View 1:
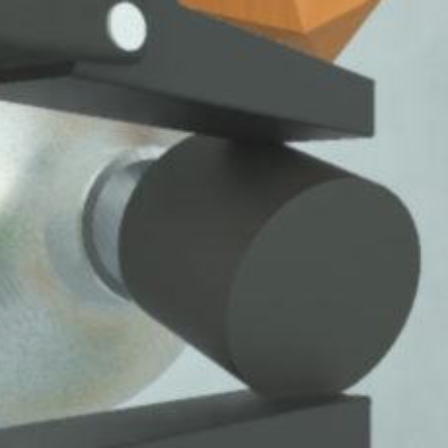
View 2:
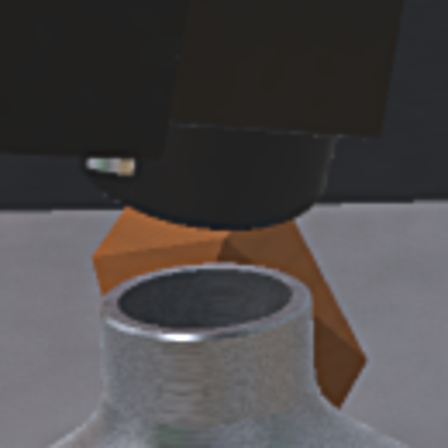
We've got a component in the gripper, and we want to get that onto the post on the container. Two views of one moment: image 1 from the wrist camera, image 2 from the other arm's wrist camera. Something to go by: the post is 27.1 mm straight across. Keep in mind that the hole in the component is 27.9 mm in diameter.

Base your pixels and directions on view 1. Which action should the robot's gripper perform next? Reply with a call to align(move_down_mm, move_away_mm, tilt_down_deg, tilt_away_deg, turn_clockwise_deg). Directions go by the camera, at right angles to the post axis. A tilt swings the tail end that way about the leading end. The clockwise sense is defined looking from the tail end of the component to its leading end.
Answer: align(-0.9, 0.8, -18, 1, 0)
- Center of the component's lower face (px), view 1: (216, 229)
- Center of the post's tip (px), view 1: (156, 225)
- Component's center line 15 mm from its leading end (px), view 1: (272, 260)
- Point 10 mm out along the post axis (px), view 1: (189, 224)
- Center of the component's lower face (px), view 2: (199, 161)
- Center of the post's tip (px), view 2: (205, 297)
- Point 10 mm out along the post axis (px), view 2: (201, 222)
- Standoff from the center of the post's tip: 18.5 mm
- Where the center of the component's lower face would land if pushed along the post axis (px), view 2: (205, 301)
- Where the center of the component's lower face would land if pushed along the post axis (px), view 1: (152, 231)

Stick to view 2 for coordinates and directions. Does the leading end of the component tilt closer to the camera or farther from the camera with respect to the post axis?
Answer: Farther

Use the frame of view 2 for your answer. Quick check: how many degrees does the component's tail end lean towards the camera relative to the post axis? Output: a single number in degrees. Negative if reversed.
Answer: 14

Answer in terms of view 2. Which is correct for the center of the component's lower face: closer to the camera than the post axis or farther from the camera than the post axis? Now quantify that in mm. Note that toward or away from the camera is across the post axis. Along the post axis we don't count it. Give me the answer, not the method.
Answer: 1.2 mm closer

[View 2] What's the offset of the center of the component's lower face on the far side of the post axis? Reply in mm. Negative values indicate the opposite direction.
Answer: -1.2
